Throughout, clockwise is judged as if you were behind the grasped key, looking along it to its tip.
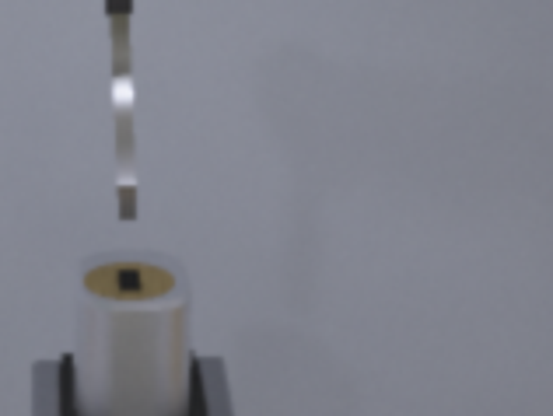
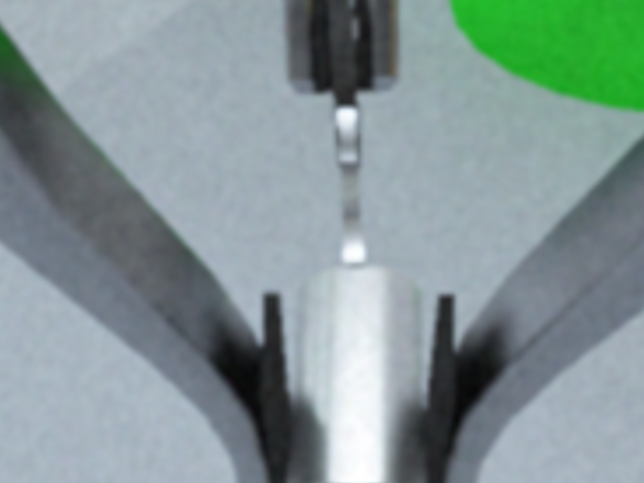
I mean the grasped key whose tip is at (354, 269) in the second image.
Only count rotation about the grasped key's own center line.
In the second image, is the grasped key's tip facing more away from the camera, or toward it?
Toward
